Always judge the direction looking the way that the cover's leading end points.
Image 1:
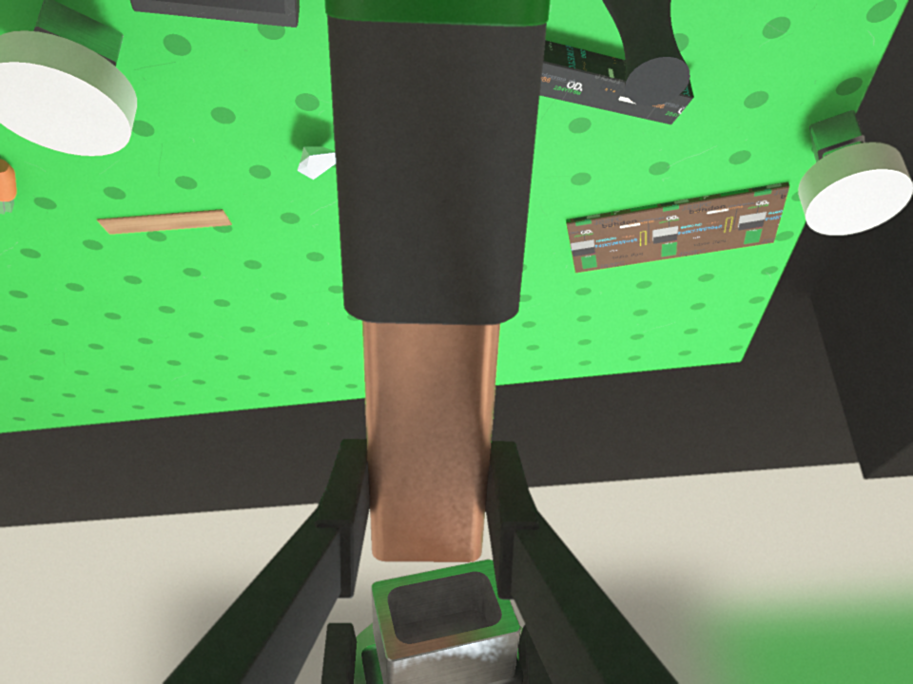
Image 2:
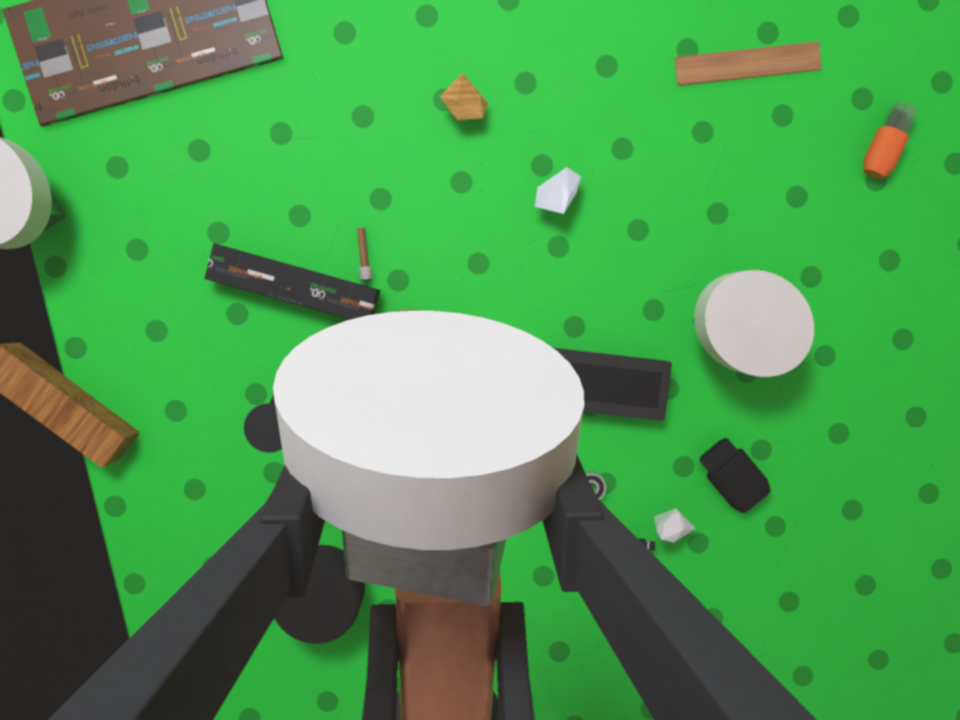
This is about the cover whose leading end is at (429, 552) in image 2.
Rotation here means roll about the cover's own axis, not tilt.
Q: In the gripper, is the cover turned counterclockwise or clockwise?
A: clockwise

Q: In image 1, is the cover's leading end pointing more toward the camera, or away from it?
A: toward

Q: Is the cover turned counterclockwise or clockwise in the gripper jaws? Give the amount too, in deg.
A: clockwise, 14°
